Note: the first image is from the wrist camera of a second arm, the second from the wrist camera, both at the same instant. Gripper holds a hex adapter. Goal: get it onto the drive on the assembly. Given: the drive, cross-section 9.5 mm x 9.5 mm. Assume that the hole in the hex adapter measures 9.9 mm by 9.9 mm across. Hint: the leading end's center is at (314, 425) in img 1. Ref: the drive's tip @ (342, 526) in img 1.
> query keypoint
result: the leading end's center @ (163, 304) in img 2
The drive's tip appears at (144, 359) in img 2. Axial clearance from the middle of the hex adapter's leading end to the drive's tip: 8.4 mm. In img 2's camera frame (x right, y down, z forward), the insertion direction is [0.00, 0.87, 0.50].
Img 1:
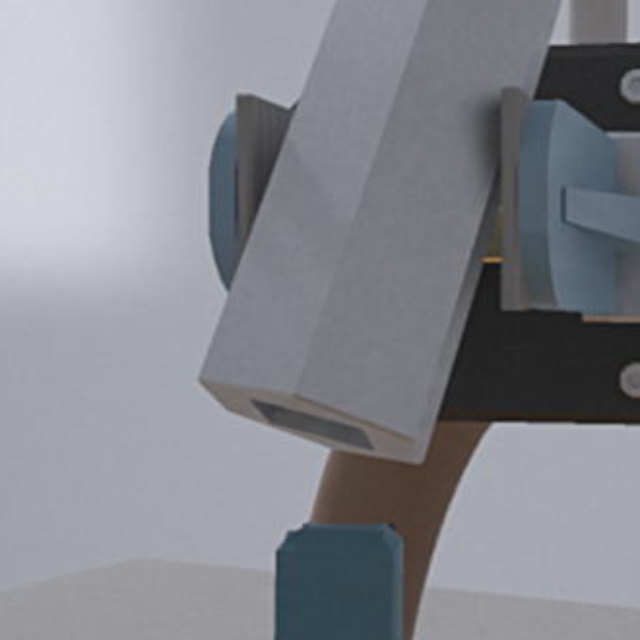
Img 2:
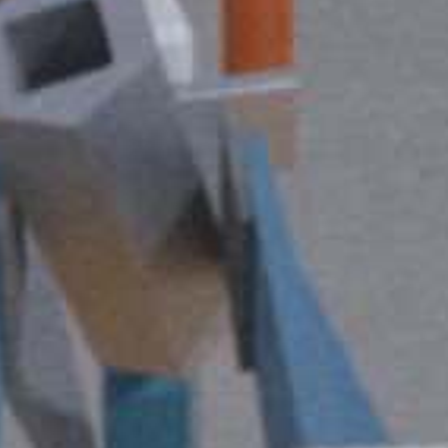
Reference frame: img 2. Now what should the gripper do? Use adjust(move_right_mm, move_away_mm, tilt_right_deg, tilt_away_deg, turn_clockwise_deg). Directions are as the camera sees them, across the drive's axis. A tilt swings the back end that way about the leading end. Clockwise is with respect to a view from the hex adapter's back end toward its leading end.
adjust(-2.4, -0.5, 12, 15, -1)
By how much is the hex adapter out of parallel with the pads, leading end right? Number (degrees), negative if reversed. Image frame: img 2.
+12.1
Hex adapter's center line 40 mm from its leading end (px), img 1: (447, 22)
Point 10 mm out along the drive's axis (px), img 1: (343, 407)
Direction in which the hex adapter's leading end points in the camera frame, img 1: [-0.27, 0.92, -0.29]
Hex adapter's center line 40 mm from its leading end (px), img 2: (77, 96)
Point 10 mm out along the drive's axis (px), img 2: (143, 297)
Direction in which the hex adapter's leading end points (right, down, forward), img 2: [0.21, 0.69, 0.69]
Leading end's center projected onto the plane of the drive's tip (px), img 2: (163, 355)
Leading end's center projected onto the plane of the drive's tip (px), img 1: (312, 526)
